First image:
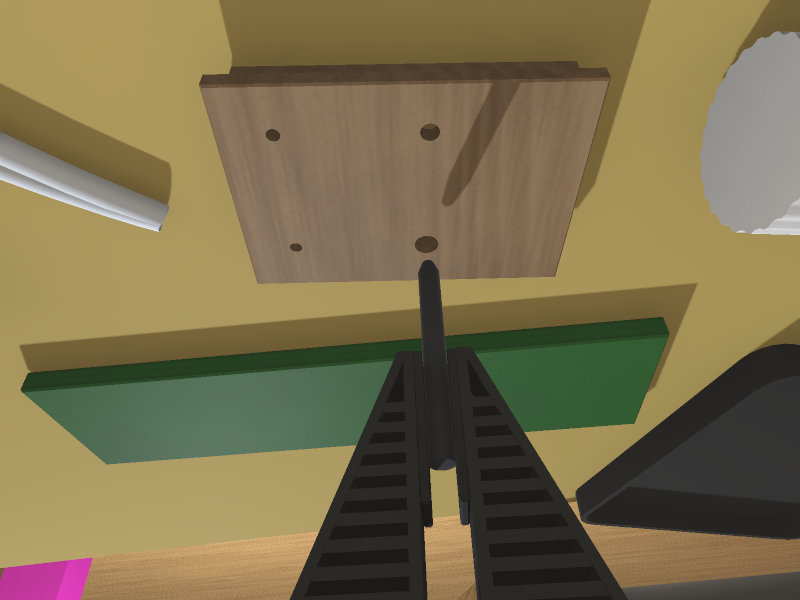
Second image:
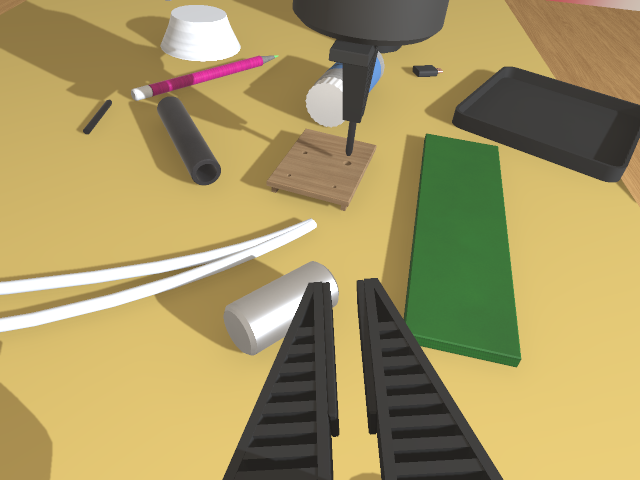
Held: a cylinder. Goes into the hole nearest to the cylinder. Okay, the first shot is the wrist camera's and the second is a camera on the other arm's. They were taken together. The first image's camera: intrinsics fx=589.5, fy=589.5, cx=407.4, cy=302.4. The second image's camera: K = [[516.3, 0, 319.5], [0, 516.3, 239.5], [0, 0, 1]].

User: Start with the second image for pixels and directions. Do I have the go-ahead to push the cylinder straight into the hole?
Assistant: Yes. It's lined up and straight, so push it straight in.
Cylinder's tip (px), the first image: (427, 263)
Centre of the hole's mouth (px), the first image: (426, 244)
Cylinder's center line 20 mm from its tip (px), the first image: (433, 338)
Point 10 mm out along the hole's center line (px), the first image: (428, 277)
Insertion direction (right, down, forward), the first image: [-0.03, -0.77, 0.64]
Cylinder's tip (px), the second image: (348, 155)
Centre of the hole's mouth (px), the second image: (347, 163)
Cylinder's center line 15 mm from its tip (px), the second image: (351, 133)
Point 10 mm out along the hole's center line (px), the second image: (349, 149)
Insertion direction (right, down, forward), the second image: [-0.09, 0.76, 0.65]
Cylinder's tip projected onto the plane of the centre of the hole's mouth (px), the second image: (347, 163)
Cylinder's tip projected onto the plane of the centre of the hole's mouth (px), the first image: (426, 244)
